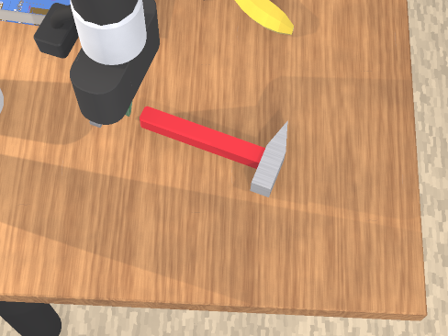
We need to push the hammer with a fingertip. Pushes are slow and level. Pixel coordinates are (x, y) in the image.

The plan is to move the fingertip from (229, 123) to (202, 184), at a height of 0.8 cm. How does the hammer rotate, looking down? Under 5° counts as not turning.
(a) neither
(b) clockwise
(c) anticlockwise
c
